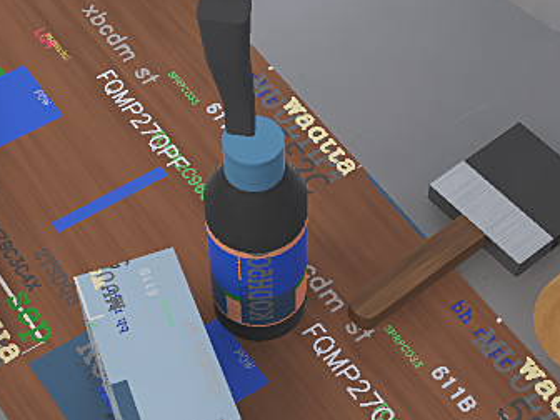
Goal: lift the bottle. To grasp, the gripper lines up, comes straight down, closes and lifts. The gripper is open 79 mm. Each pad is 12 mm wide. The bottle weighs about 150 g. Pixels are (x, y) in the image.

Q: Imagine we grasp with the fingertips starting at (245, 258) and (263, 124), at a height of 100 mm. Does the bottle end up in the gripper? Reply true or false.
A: true
